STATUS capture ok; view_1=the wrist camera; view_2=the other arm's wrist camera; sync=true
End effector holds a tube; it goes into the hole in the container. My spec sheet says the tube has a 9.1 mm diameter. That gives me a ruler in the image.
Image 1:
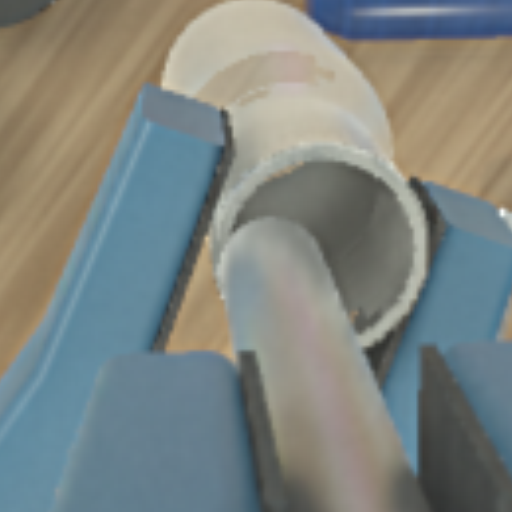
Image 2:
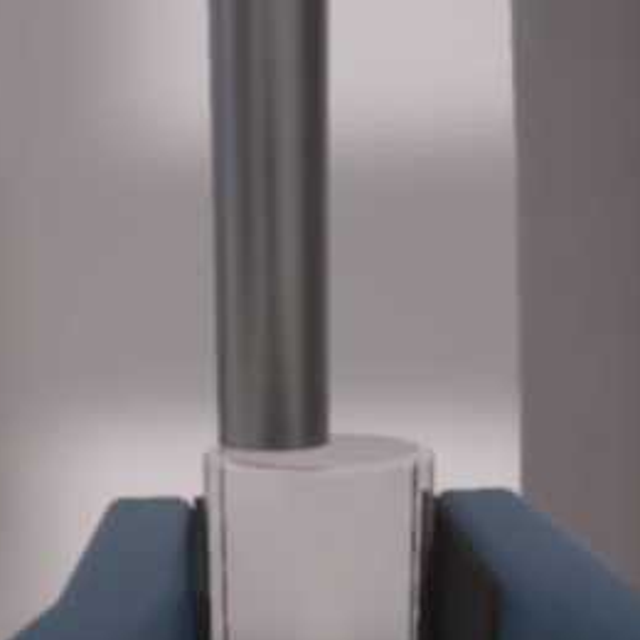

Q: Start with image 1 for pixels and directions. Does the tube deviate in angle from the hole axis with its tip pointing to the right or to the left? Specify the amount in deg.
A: 0°

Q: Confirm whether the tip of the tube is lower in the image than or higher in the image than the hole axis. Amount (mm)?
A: Lower, 1.1 mm
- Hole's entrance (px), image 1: [321, 253]
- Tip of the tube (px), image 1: [271, 268]
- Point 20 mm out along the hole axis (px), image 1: [343, 304]
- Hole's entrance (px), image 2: [317, 448]
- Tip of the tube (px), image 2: [273, 442]
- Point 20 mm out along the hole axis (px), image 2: [317, 197]
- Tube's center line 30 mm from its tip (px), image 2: [269, 41]
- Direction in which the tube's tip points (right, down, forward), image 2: [0.03, 0.96, 0.28]
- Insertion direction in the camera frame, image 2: [0.03, 0.96, 0.28]
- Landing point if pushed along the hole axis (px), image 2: [273, 455]
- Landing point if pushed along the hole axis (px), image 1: [270, 266]
